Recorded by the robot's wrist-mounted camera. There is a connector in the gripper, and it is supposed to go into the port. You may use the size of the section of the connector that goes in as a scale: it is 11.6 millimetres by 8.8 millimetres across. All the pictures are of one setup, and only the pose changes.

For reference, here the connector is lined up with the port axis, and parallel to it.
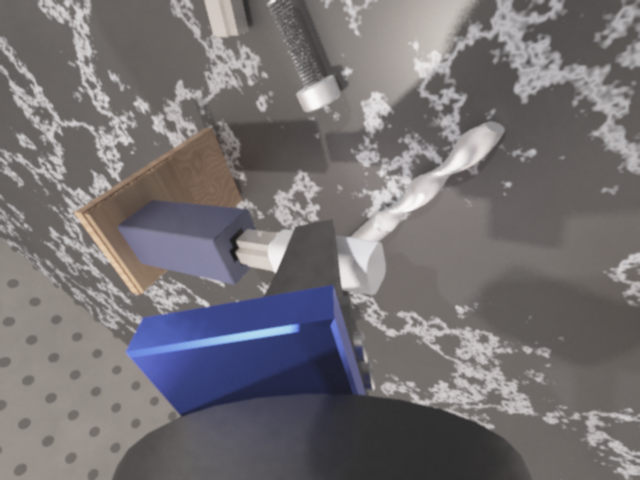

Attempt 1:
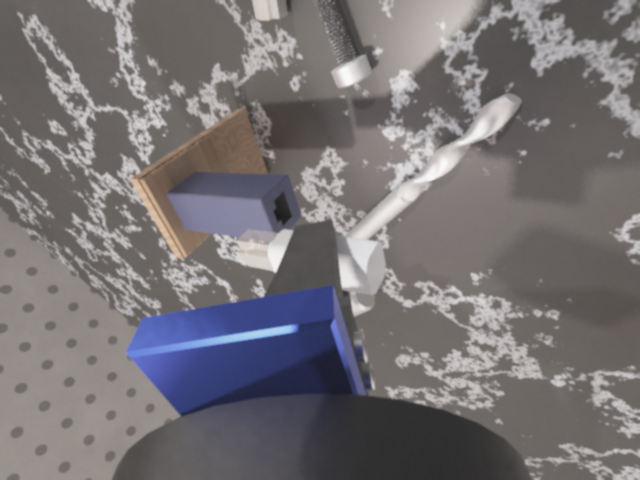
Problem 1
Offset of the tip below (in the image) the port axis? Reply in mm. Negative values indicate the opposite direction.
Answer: +16.1
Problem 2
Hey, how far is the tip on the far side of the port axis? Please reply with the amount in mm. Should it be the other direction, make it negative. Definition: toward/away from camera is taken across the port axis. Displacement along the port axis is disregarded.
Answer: -18.9
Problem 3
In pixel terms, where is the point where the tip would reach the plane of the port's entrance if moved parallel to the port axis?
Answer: (246, 247)

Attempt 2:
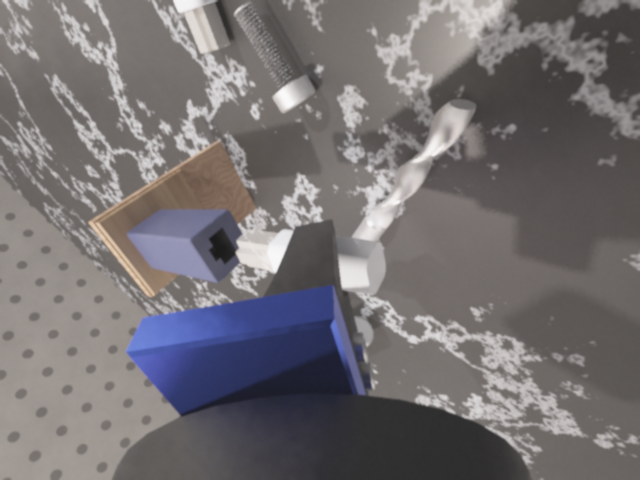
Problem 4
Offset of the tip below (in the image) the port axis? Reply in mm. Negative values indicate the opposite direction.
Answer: -0.4
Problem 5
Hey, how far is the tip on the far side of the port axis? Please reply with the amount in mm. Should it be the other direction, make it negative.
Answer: +1.6
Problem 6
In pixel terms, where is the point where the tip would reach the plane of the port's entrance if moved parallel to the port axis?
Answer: (227, 245)

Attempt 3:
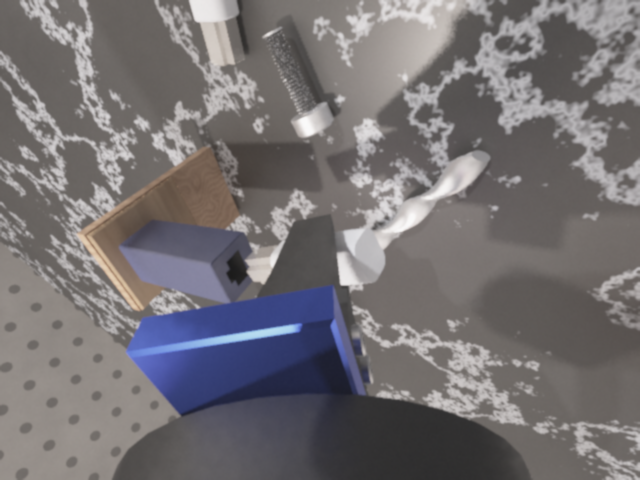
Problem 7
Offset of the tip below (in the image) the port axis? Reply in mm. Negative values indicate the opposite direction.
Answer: -2.1
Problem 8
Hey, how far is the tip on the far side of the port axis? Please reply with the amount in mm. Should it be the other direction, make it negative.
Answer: +2.1
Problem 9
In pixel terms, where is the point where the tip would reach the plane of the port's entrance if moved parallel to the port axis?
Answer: (243, 263)

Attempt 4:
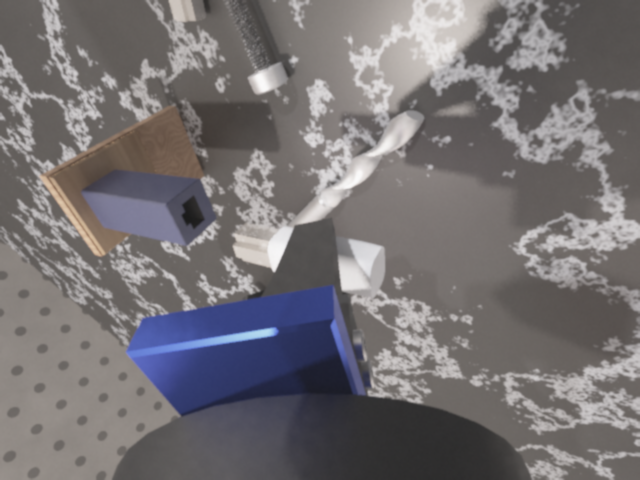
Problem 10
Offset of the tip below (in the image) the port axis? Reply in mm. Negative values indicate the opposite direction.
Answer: +7.4
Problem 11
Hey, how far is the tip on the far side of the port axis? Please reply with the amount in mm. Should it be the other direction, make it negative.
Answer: -6.3
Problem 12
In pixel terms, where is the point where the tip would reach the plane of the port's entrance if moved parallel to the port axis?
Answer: (178, 228)

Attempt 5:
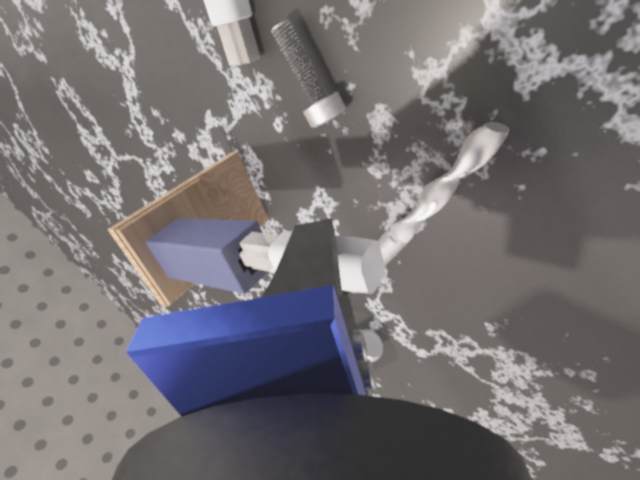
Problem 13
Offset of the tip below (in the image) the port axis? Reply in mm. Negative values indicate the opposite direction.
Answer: -2.6
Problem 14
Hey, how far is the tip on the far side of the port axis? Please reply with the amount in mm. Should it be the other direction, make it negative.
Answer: -3.0
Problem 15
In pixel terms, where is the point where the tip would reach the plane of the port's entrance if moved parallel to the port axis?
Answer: (246, 249)

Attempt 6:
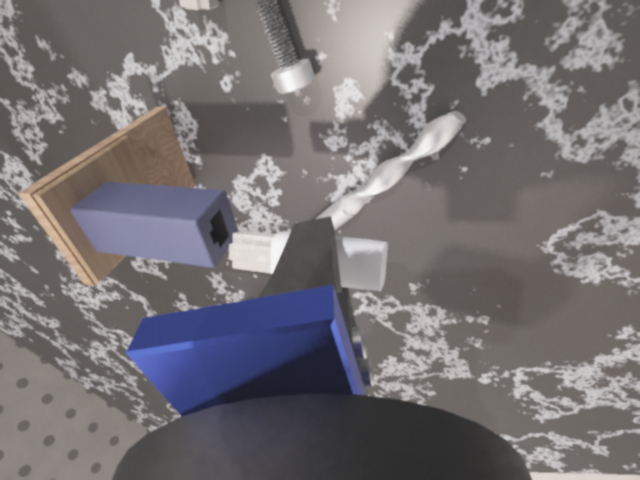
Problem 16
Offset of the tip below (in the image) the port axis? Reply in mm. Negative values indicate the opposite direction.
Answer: +6.3
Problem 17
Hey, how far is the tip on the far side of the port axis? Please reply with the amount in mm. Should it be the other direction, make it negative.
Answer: -2.0
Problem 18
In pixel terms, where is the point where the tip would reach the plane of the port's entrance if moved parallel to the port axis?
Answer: (214, 246)

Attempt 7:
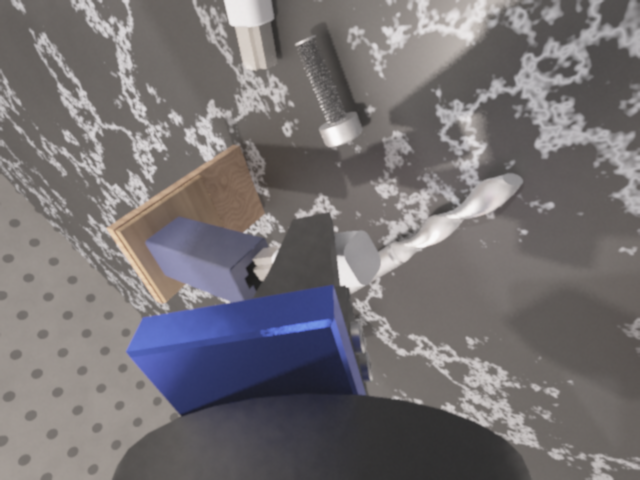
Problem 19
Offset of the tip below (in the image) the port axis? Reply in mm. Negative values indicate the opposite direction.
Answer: -3.9
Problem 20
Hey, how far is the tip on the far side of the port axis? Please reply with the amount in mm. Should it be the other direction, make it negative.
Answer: +1.0
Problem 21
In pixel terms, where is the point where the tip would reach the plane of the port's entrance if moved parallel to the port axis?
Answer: (262, 264)
